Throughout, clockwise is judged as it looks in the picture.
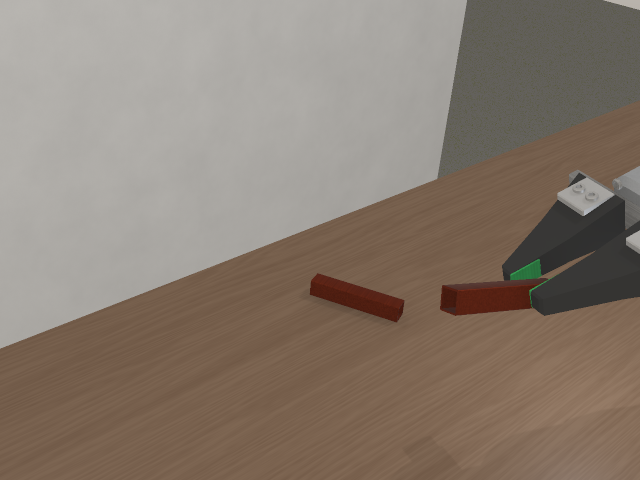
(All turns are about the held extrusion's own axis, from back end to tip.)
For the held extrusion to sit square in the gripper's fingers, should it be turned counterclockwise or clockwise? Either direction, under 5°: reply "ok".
Clockwise

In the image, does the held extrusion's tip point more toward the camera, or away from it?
Toward

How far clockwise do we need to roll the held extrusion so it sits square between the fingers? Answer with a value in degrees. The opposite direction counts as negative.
19
